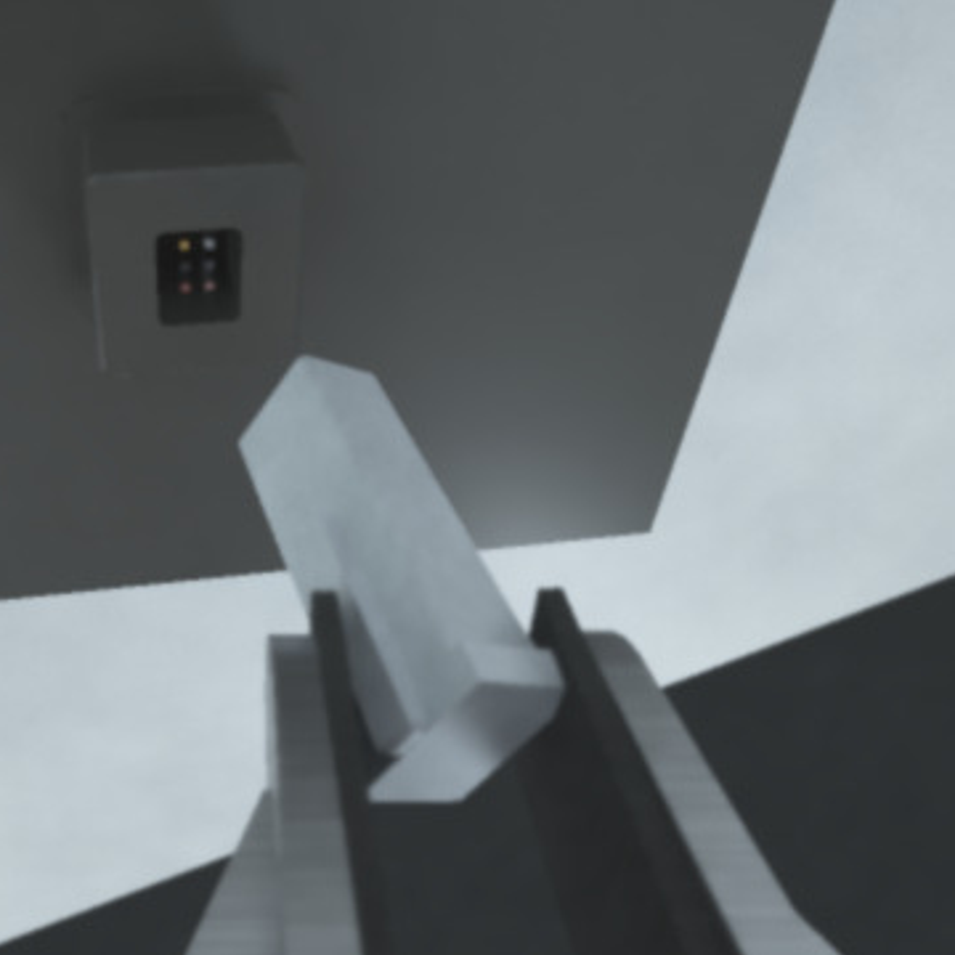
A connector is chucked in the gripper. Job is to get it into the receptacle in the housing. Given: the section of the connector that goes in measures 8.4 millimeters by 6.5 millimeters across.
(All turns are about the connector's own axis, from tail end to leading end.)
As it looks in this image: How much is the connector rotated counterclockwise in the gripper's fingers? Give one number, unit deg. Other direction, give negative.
-31

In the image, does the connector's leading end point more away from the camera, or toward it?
Away
